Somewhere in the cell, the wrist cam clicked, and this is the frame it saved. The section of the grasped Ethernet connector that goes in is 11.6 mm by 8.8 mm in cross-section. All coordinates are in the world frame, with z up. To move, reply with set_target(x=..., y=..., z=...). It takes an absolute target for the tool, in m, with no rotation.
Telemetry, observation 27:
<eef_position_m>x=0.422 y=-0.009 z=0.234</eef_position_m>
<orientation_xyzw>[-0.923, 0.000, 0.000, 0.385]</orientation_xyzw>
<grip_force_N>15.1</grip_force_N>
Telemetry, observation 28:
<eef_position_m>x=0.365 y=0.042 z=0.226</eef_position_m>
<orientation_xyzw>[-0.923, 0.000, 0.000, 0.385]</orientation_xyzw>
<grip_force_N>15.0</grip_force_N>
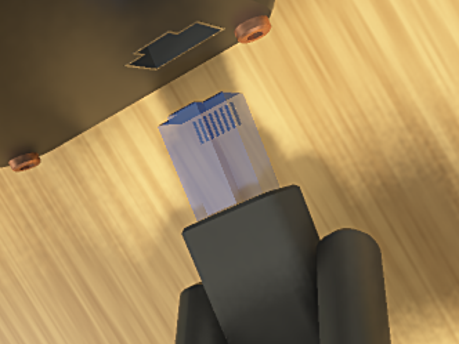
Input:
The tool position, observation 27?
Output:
x=0.422 y=-0.009 z=0.234

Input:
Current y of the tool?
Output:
0.042

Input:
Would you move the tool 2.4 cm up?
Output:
set_target(x=0.365, y=0.042, z=0.250)
